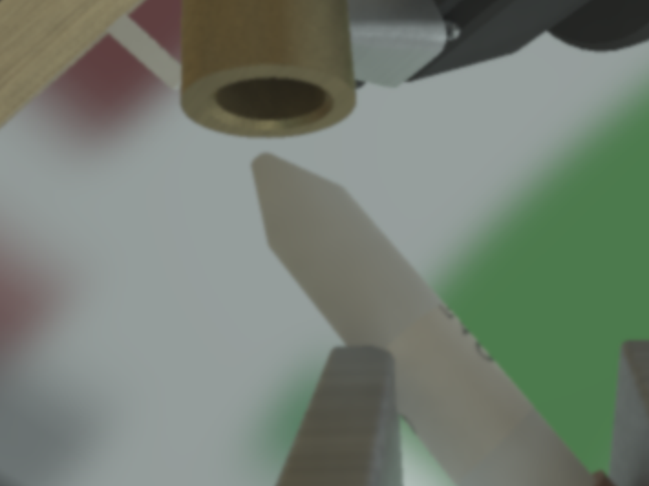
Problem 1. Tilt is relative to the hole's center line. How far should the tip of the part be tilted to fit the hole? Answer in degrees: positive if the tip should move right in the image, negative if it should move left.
+31°
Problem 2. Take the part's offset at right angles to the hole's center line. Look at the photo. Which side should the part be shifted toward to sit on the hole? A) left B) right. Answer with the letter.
B
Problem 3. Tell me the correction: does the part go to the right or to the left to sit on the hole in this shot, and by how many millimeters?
To the right, 1.8 millimeters
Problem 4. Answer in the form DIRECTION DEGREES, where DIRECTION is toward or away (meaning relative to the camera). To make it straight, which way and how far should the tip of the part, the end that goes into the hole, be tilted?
toward 12
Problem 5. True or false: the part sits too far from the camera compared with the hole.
False
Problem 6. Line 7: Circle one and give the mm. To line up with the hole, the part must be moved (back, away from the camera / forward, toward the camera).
Back, away from the camera, 6.4 mm
